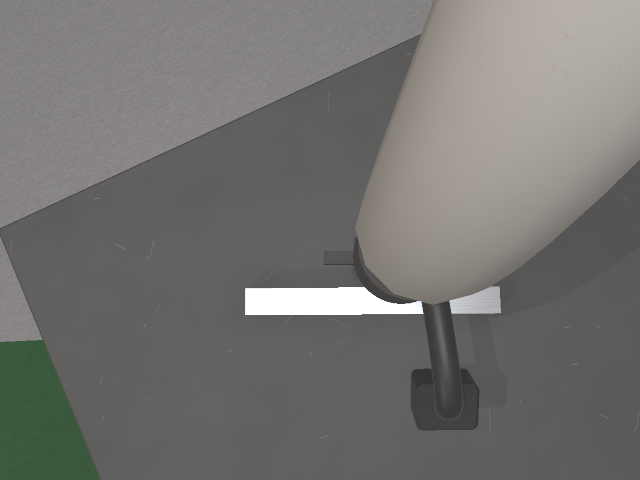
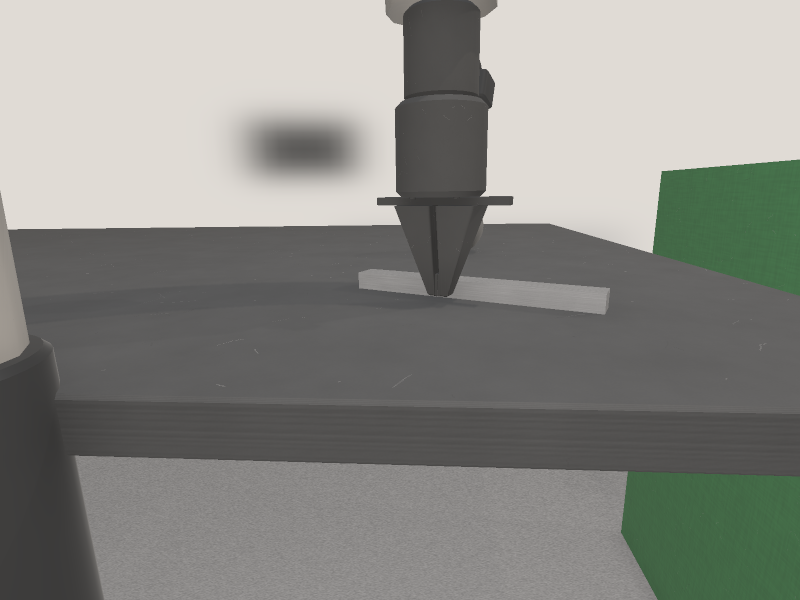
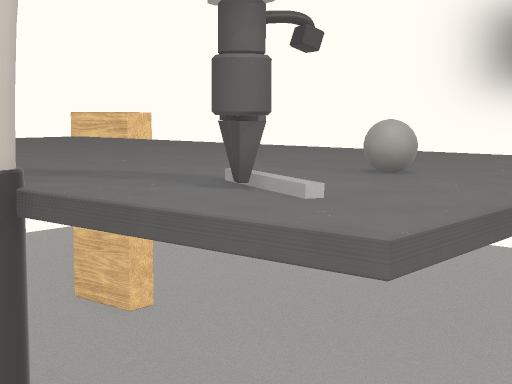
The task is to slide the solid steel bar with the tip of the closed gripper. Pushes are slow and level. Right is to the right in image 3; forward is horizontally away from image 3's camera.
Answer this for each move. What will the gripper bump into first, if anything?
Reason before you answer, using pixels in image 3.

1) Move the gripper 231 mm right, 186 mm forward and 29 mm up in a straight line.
Path of the gripper's tip: (241, 182) to (416, 147)
Height above the table: 6 mm to 35 mm
After 10 mm, a finger hits the solid steel bar at (255, 174).
Answer: The solid steel bar
